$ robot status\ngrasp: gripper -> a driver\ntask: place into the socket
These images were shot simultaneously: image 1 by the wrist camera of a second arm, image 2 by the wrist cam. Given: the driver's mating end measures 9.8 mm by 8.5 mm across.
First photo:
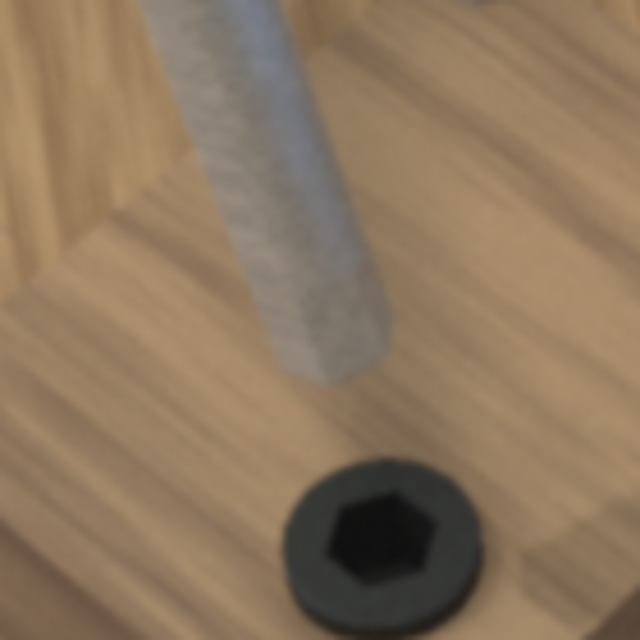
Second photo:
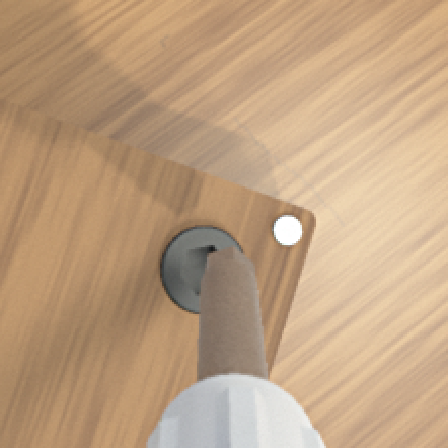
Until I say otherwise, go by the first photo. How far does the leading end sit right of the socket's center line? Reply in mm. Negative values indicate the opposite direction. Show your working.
Leading end at x=341, y=349, socket at x=381, y=538
Gap along the axis ≈ 29.2 mm
Pushed straight in, it lands at x=372, y=546
Its miss has a component of 9.7 px left
Scale that way ≈ 11.7 px/mm
Offset = 9.7 / 11.7 = 0.8 mm
Answer: -0.8

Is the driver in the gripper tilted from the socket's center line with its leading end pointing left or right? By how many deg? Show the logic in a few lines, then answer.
Leading end at x=341, y=349
20 mm back along its center line: x=268, y=156
If it were straight, that would be at x=315, y=193
The difference has a component of 41.1 px left
At about 13.53 px/mm, that's 41.1 / 13.53 = 3.0 mm
Its rear end leans asin(3.0 / 20) = 9° that way, so its leading end points right
Answer: Right, 9°

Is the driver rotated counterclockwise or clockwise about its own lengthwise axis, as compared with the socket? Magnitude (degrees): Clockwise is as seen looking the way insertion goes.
Counterclockwise, 8°

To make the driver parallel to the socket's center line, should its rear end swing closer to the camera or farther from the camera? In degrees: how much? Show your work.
Leading end at x=341, y=349
20 mm back along its center line: x=268, y=156
If it were straight, that would be at x=315, y=193
The difference has a component of 49.7 px farther from the camera
At about 10.42 px/mm, that's 49.7 / 10.42 = 4.8 mm
Its rear end leans asin(4.8 / 20) = 14° that way, so its leading end points closer to the camera
Answer: Closer, 14°
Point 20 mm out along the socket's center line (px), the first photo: x=360, y=407
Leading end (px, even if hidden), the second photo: x=228, y=271
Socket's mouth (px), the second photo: x=204, y=269
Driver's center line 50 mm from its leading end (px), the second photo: x=231, y=367
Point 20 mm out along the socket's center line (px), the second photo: x=216, y=269
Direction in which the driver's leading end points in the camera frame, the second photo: [0.02, 0.00, 1.00]
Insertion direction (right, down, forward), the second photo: [-0.10, 0.26, 0.96]
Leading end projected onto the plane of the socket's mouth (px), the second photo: x=209, y=271
